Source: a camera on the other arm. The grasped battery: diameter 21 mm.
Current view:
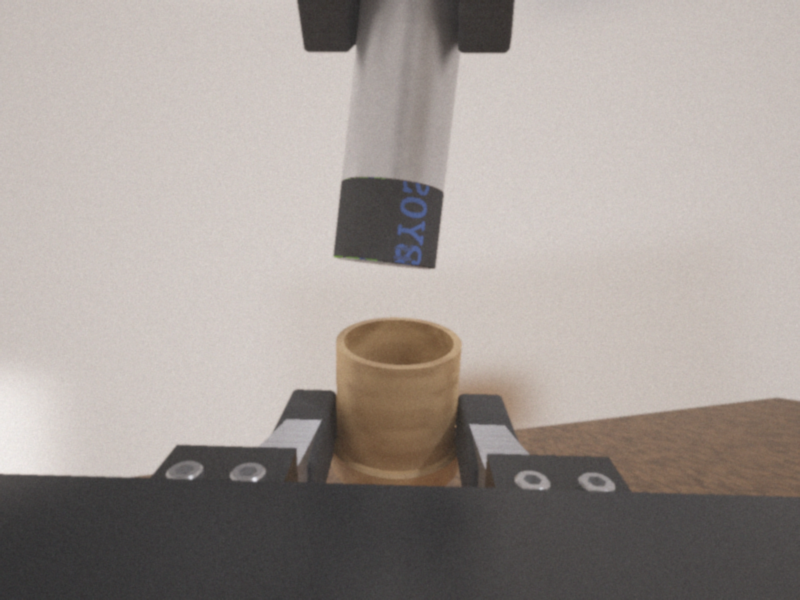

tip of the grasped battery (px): (384, 264)
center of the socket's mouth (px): (399, 340)
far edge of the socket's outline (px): (398, 319)
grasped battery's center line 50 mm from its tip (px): (412, 16)
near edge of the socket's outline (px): (399, 364)
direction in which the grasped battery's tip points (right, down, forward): [-0.11, 0.99, 0.04]
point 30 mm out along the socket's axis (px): (403, 192)
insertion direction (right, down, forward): [-0.03, 0.94, 0.34]
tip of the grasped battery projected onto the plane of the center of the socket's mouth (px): (382, 330)
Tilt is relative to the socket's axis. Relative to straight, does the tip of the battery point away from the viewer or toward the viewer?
toward
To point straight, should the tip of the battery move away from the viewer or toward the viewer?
away
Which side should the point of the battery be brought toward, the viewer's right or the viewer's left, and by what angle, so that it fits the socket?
The viewer's right, 5°
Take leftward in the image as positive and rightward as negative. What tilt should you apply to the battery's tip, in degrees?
-5°
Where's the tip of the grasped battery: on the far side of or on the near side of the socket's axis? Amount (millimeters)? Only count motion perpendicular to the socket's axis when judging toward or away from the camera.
far side, 5.1 mm
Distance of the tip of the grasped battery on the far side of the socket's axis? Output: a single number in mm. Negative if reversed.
5.1
